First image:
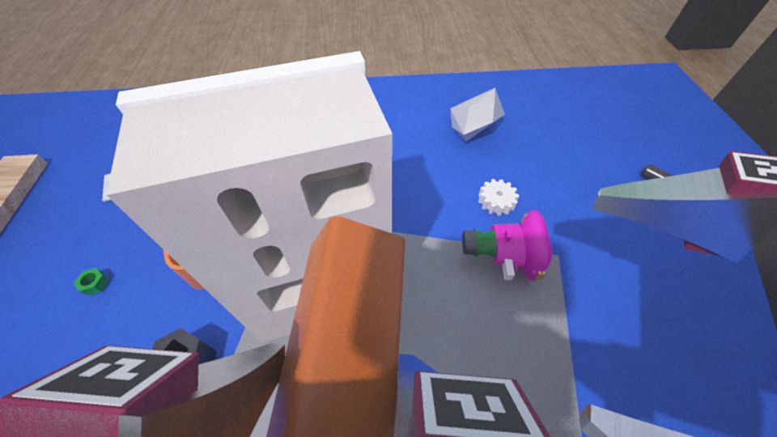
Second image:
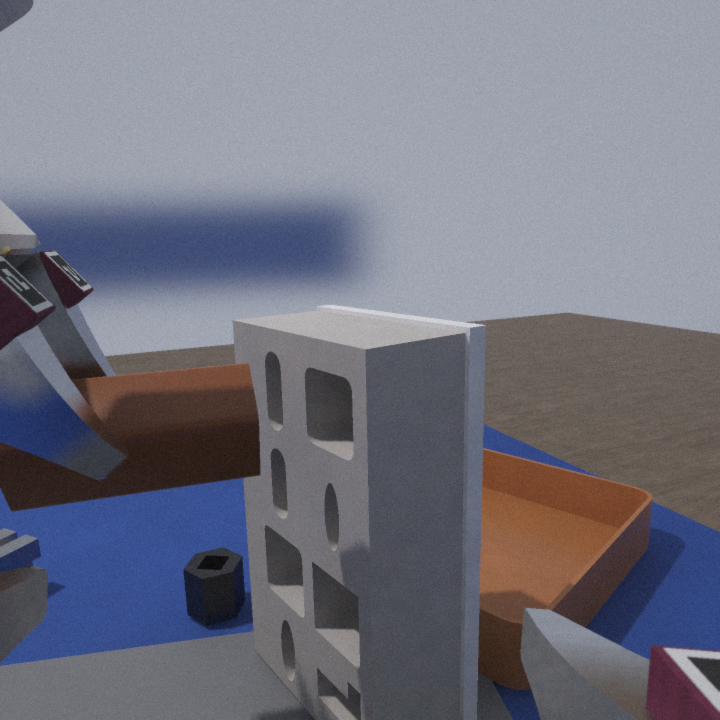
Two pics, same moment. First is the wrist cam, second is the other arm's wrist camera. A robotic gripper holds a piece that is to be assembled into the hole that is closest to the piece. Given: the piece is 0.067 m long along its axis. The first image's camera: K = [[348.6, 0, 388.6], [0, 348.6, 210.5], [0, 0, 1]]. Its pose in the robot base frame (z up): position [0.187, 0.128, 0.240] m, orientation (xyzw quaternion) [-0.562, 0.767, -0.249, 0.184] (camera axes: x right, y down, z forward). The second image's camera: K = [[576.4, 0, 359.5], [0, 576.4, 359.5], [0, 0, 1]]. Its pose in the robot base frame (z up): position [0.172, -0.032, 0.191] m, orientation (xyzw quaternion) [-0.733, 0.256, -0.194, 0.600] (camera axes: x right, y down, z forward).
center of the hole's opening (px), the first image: (340, 192)
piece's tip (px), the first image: (356, 244)
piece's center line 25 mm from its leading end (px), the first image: (345, 317)
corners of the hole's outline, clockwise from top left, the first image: (297, 176), (373, 159), (375, 205), (312, 221)
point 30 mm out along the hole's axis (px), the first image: (360, 257)
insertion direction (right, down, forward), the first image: [-0.30, -0.77, 0.56]
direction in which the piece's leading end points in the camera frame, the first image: [0.08, -0.82, 0.57]
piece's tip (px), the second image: (254, 418)
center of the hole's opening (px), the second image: (328, 412)
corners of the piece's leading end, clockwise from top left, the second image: (247, 357), (259, 417), (260, 480), (250, 419)
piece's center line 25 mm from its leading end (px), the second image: (168, 429)
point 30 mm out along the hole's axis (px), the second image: (245, 432)
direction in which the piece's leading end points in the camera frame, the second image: [0.96, -0.10, 0.26]
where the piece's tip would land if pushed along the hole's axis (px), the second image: (327, 402)
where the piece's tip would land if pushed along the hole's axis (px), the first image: (339, 186)
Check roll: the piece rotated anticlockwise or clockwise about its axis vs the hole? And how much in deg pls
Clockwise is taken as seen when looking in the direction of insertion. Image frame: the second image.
27 degrees clockwise
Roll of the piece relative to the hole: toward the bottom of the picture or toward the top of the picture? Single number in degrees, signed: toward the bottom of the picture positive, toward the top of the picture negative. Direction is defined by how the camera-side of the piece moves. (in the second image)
27
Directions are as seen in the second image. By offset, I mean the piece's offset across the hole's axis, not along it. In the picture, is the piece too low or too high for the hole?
It's too high in the picture.
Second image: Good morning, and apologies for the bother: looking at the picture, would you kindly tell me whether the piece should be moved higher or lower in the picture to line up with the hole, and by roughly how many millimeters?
Lower, by 3.4 mm
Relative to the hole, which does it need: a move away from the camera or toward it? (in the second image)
away
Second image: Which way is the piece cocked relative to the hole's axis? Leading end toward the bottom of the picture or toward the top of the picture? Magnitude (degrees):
6 degrees down
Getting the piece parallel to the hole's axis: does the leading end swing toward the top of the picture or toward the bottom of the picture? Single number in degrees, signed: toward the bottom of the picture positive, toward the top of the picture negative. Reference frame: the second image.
-6
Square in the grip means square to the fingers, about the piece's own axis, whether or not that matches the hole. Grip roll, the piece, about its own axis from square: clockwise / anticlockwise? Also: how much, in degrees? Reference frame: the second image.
27 degrees clockwise
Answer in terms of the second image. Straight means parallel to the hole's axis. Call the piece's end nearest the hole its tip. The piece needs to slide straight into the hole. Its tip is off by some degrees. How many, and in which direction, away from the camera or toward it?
21 degrees, toward the camera.
